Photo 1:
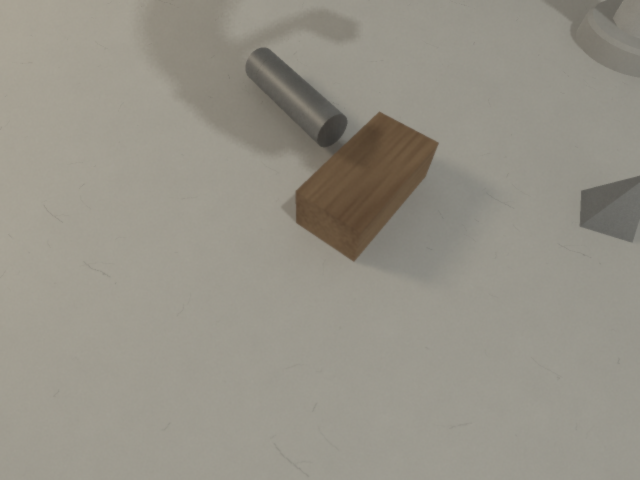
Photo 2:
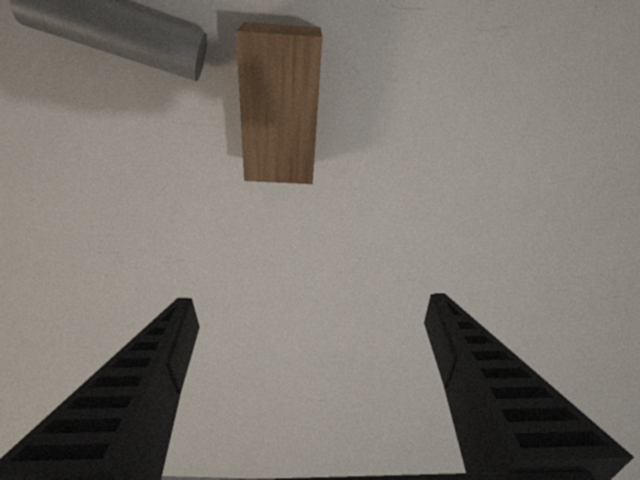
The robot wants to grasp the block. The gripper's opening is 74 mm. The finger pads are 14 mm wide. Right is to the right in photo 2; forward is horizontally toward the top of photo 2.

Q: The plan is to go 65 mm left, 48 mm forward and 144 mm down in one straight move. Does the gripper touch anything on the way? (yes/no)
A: yes
